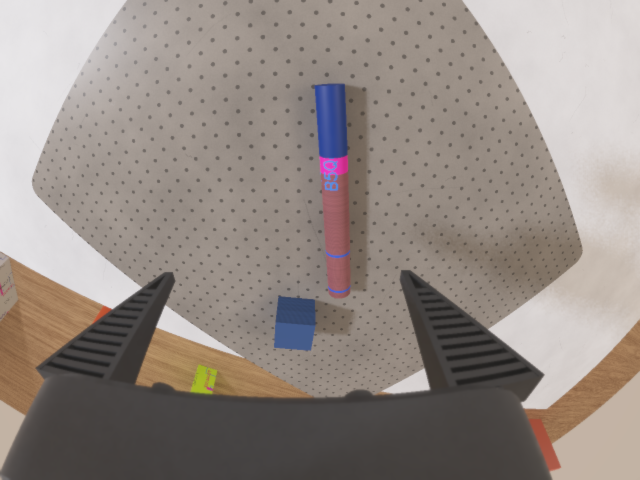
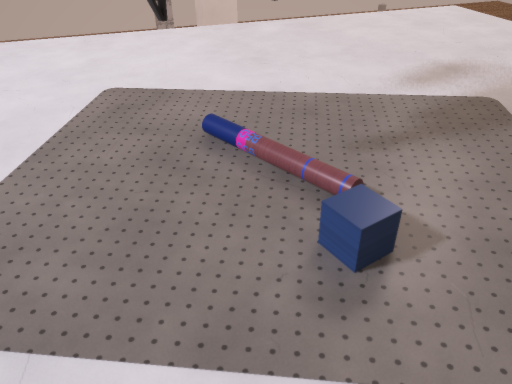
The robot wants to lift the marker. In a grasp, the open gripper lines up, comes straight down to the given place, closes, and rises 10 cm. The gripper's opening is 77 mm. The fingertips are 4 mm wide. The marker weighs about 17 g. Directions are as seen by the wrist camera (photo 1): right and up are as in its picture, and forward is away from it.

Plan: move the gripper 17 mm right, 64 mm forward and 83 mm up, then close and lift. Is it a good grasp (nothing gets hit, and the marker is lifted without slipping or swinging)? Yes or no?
Yes

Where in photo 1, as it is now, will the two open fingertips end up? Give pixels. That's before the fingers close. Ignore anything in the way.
(260, 112) and (398, 113)

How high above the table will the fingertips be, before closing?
7 mm

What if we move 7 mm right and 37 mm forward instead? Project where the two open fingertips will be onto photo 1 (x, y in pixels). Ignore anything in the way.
(223, 268) and (395, 265)

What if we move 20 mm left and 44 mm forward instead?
(176, 265) and (334, 265)

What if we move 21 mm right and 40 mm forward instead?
(255, 268) and (423, 265)

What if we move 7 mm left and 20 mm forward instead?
(180, 271) and (371, 270)

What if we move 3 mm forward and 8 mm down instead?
(178, 298) and (397, 297)

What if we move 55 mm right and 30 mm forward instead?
(330, 270) and (495, 265)

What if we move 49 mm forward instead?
(217, 265) and (375, 264)

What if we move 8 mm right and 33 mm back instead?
(147, 291) and (462, 288)
